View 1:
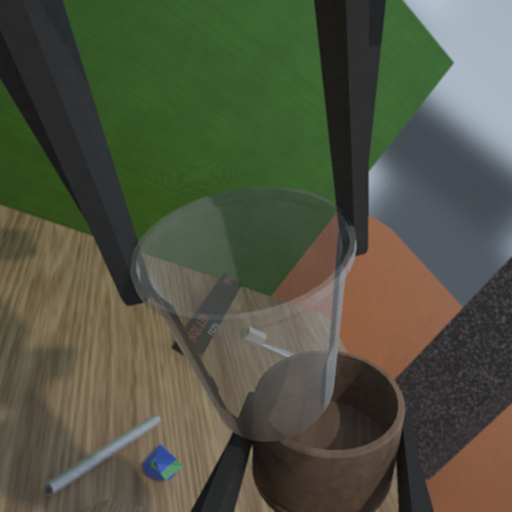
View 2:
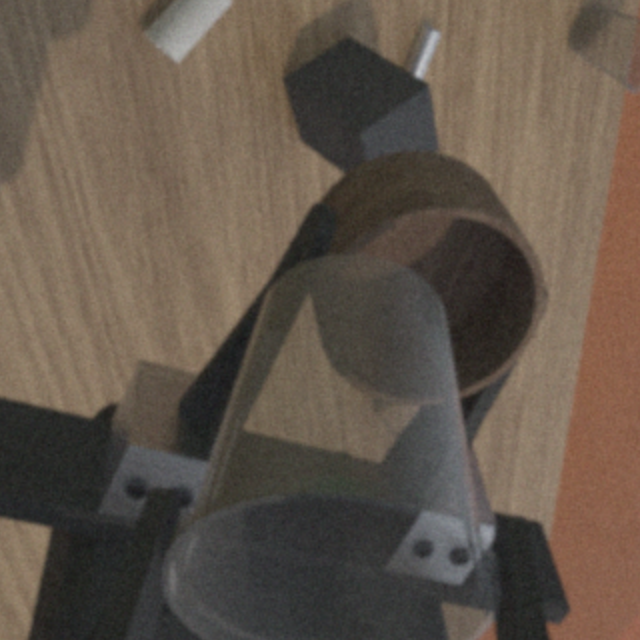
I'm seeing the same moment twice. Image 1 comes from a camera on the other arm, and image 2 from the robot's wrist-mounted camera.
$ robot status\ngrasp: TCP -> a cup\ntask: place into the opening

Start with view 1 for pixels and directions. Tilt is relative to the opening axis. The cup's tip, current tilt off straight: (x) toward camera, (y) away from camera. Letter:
y
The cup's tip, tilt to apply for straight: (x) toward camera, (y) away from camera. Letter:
x
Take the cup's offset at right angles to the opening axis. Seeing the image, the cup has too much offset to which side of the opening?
The left
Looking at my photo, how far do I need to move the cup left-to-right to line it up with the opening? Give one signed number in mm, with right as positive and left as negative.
+13.8 mm
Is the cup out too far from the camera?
No
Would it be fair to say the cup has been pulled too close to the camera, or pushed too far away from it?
pulled
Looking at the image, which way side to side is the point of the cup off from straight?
Right
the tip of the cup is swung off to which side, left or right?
right
